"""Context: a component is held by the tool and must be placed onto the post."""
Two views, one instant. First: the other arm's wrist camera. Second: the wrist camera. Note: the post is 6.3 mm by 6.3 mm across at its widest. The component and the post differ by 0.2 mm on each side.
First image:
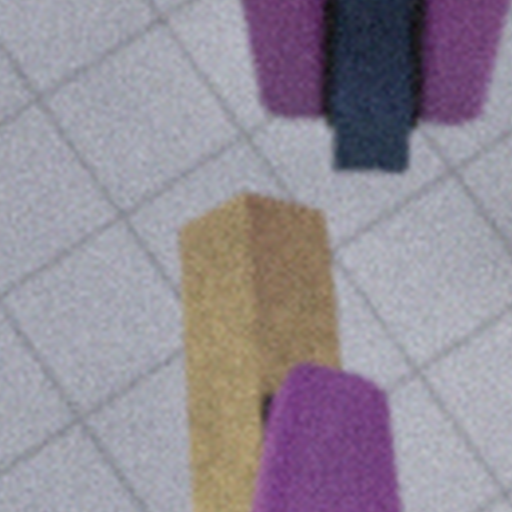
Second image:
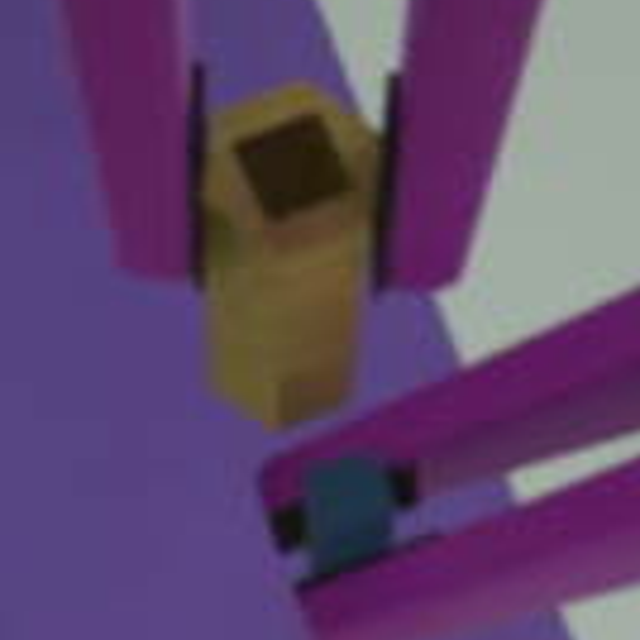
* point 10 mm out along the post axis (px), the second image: (352, 427)
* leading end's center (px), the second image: (284, 360)
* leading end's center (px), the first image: (257, 242)
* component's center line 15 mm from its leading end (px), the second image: (288, 265)
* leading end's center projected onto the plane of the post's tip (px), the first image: (261, 165)
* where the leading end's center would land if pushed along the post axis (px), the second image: (286, 411)
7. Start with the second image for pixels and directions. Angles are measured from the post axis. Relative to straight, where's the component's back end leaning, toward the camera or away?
It's leaning toward the camera.
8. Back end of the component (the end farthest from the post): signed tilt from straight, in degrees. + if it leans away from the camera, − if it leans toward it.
-6°
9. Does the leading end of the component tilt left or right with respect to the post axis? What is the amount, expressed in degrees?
2 degrees left
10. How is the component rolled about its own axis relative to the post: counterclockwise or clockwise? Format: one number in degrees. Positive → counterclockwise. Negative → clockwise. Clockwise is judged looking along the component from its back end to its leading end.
+5
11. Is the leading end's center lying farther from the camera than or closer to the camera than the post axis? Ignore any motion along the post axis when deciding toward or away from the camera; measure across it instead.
farther
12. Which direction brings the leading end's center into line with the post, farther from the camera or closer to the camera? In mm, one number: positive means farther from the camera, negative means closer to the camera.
-8
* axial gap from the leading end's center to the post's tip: 8 mm
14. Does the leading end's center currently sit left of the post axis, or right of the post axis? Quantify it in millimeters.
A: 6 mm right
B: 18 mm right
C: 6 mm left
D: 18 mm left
C
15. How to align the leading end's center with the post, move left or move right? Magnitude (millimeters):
6 mm right
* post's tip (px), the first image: (370, 145)
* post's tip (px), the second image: (350, 489)
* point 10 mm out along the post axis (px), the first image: (368, 247)
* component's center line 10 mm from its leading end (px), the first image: (264, 347)
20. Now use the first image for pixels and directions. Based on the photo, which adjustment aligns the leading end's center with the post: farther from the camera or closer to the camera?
closer
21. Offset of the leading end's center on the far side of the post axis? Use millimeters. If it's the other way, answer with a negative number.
+3
